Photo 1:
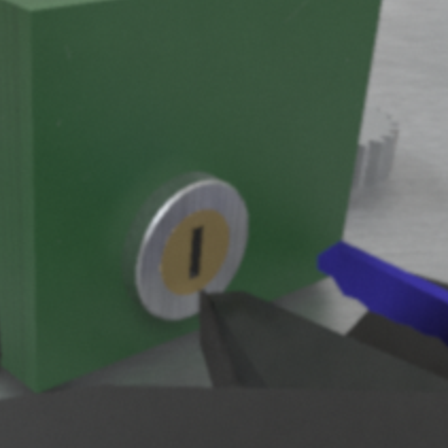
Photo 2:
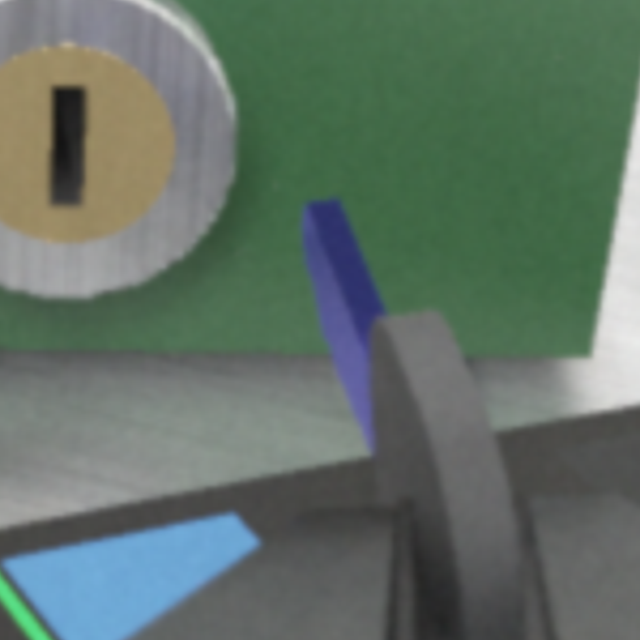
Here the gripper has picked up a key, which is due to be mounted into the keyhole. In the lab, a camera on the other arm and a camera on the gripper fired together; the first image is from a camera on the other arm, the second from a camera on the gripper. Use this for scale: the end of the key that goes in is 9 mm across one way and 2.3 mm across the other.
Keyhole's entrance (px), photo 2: (68, 147)
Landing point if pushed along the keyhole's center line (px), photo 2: (285, 155)
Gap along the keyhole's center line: 14 mm
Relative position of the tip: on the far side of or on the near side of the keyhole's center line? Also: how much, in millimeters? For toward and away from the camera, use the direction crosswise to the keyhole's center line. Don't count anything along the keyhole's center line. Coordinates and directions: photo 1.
13 mm to the far side
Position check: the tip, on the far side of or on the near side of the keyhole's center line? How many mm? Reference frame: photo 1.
13 mm to the far side
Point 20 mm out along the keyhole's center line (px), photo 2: (100, 279)
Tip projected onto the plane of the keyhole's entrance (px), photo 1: (263, 229)
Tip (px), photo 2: (319, 240)
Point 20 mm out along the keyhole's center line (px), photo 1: (284, 302)
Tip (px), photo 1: (322, 259)
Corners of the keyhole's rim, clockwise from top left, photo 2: (52, 84), (88, 86), (83, 207), (48, 206)
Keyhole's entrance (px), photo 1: (195, 252)
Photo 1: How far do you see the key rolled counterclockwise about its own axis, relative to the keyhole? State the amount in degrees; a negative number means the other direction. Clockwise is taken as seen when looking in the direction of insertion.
10
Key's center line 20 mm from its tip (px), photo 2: (376, 386)
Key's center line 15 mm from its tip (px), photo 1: (394, 296)
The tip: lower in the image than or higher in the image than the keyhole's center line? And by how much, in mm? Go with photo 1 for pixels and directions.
9 mm higher
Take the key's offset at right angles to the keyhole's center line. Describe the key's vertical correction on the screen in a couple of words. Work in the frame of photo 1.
Move it down
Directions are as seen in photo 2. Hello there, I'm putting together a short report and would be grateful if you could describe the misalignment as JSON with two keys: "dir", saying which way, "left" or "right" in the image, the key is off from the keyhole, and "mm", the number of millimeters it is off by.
{"dir": "right", "mm": 15}
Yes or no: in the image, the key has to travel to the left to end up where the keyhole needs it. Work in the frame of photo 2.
Yes
